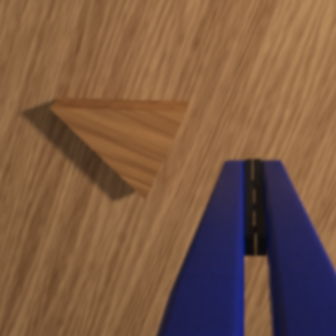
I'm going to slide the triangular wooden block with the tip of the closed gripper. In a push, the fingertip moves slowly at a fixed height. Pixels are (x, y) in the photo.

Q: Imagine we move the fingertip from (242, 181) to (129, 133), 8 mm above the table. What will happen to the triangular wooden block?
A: It slides along with almost no turn.
